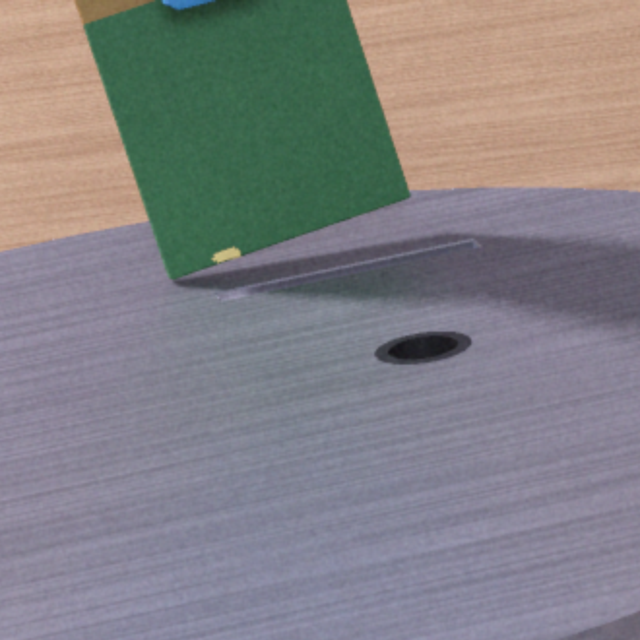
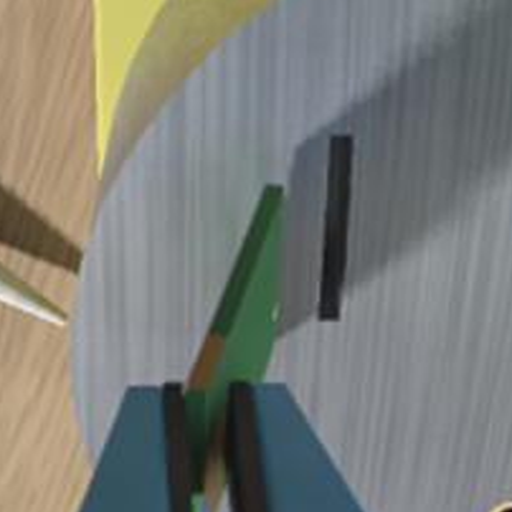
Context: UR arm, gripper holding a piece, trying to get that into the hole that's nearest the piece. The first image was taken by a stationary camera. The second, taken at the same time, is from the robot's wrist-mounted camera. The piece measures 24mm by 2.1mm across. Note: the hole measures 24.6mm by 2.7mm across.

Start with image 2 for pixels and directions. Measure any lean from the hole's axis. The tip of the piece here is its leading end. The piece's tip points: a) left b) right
b
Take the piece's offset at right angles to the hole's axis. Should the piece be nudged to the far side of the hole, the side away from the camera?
No
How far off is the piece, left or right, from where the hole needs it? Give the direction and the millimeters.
7.7 mm left
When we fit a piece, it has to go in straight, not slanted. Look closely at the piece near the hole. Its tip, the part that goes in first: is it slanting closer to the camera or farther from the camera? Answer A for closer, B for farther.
A
